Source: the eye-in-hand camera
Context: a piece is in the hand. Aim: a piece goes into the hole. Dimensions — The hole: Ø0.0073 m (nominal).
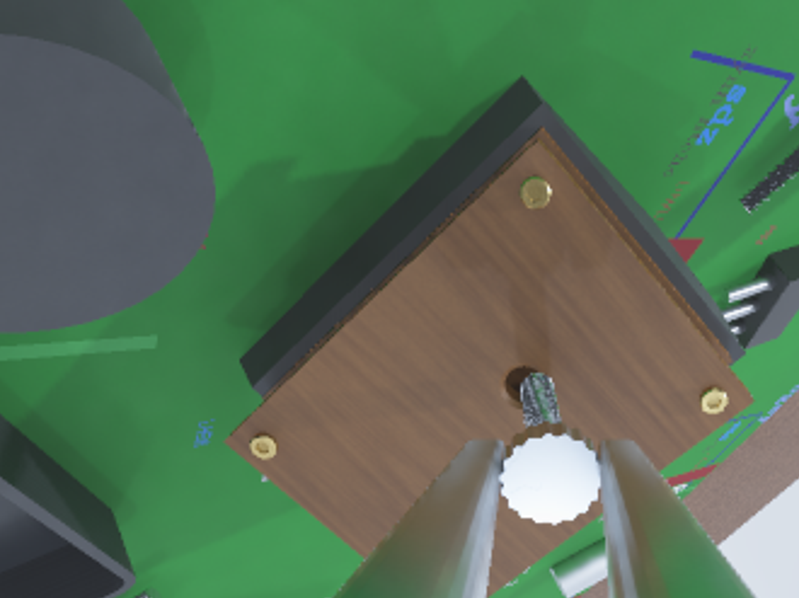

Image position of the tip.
(537, 387)
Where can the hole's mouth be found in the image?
(524, 386)
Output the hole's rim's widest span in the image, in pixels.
40 px
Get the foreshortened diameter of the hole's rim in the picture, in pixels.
37 px
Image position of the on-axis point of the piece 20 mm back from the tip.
(545, 437)
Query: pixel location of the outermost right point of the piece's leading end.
(553, 389)
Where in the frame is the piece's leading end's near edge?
(539, 372)
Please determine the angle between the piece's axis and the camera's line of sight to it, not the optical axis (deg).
23°
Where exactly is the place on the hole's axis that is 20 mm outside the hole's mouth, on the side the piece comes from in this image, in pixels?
(518, 434)
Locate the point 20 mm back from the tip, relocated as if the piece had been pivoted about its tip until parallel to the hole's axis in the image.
(533, 437)
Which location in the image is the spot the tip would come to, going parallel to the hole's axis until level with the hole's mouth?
(538, 380)
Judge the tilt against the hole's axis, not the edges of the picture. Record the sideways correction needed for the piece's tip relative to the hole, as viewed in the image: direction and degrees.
Right, 5°
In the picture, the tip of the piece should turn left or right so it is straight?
right
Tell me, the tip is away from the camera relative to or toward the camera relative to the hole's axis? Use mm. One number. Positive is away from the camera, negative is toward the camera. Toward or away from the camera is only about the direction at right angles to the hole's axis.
-1.4
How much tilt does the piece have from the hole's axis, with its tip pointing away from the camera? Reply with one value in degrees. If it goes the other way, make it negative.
1
